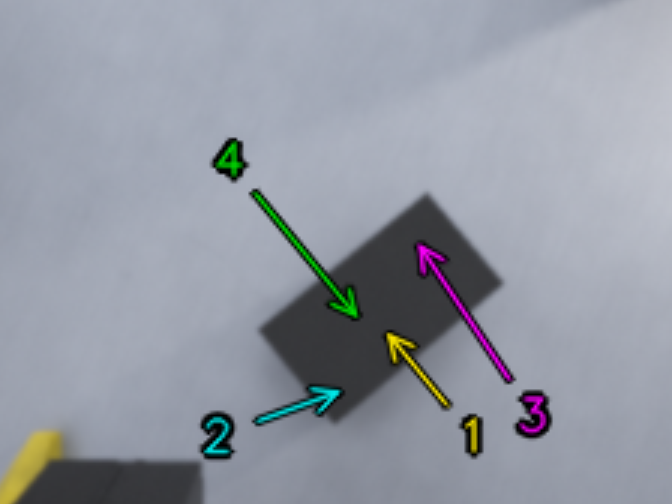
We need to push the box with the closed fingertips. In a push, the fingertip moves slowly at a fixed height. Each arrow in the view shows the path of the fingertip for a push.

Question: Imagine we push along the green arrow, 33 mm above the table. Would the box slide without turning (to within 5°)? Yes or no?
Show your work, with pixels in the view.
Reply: The push goes from (255, 193) to (355, 314).
In the view, it goes mostly down.
The center of mass is at (376, 313).
The push's line passes left of the center of mass.
Pushing down, left of the center of mass, turns it counterclockwise.
Answer: No
